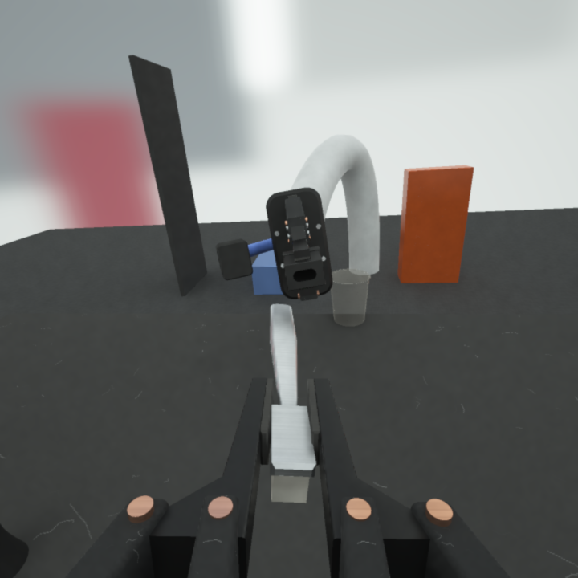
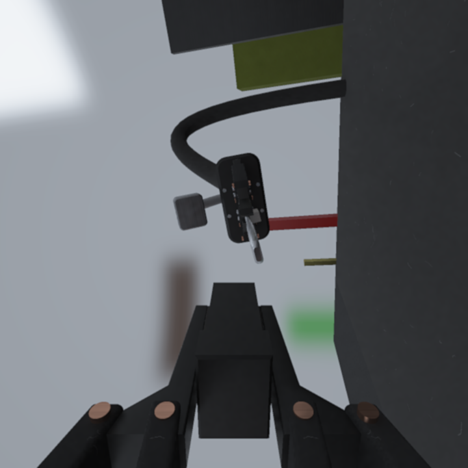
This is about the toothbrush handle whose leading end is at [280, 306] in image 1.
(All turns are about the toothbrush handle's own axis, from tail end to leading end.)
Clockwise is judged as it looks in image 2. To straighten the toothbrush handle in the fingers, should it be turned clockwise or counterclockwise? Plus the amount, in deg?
Clockwise, 5°
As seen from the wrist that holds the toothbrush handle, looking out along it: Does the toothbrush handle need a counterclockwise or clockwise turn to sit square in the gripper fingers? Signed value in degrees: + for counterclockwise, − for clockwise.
5
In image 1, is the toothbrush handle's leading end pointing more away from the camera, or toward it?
Away
